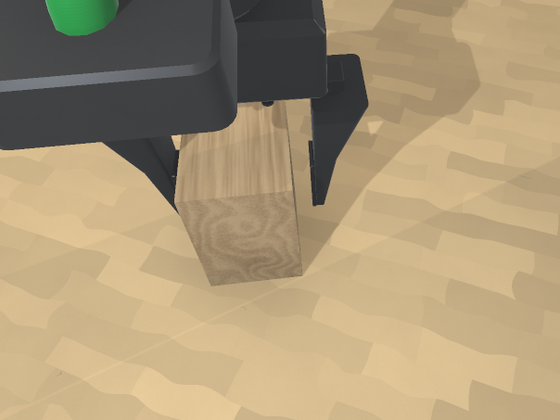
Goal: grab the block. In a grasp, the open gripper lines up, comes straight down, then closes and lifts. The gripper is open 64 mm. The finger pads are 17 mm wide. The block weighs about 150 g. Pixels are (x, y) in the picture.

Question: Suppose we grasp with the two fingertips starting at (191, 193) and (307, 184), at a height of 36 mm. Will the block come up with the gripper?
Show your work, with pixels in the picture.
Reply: Way in: clear.
The fingers overlap it by 45 mm from their tips.
Width at the pads: 50 mm
Once gripped, the pads press on it head-on.
Weight: about 150 g
Center of mass: (246, 195), 7 mm horizontally from the middle of where it's gripped
The pads can hold that.
Answer: Yes.
